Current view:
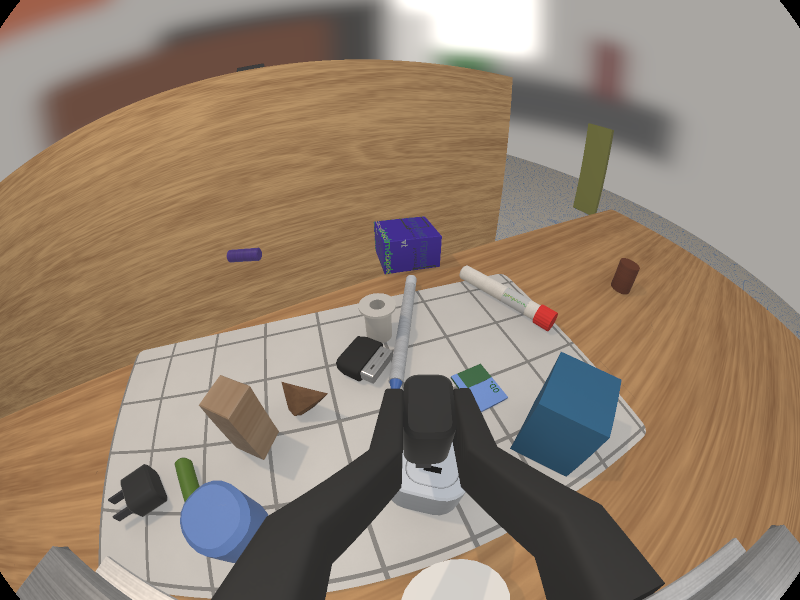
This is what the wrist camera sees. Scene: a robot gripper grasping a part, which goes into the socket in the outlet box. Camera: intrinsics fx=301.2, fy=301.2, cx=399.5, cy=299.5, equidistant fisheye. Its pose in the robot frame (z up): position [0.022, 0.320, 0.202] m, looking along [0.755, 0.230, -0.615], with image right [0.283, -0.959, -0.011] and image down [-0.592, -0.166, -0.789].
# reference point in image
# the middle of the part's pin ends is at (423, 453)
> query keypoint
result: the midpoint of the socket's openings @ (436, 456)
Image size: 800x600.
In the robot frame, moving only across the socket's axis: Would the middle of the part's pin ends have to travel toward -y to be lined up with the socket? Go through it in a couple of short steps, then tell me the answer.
Move to the right ≈ 5.8 mm, along [0.07, -1.00, 0.00]
Move further from the camera ≈ 0.5 mm, along [1.00, 0.07, 0.00]
y: 5.8 × -1.0 + 0.5 × 0.07 = -5.8 mm
So: yes

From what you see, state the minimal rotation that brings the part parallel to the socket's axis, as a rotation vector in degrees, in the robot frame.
[0, 1, 0]

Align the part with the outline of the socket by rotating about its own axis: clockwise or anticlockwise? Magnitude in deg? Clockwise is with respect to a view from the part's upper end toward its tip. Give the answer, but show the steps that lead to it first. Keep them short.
Across its tip, its midline runs from (415, 453) to (430, 453)
Matched to the socket, that would run from (415, 451) to (430, 454)
So it's rolled about 15° anticlockwise
So: 15° clockwise

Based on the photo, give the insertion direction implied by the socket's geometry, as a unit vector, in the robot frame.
[0.00, 0.00, -1.00]

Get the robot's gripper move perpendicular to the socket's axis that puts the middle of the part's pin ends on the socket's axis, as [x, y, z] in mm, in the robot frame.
[0.9, -5.7, 0.0]

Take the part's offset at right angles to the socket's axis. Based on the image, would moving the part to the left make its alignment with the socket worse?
Yes

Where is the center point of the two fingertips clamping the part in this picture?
(427, 409)

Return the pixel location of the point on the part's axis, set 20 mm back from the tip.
(425, 433)

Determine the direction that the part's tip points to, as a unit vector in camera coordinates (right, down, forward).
[0.01, 0.78, 0.62]

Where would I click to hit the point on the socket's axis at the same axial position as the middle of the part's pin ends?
(436, 454)

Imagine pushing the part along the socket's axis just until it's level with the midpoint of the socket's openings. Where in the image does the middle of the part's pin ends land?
(422, 455)
